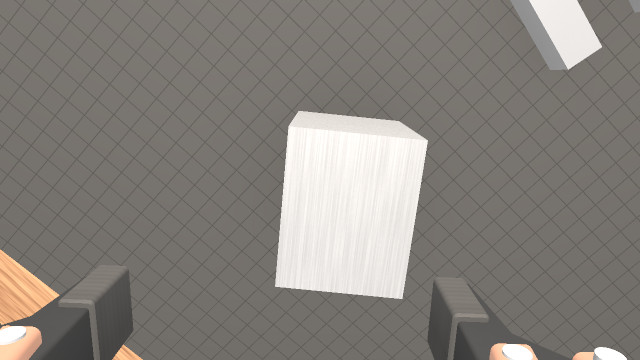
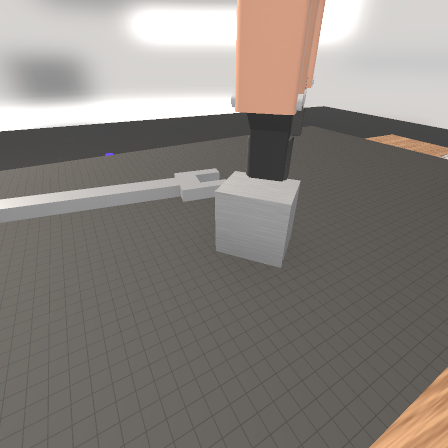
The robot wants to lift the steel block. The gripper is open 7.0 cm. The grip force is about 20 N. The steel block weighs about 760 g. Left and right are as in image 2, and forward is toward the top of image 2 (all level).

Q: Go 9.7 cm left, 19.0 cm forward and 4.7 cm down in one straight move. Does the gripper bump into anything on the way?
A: No.
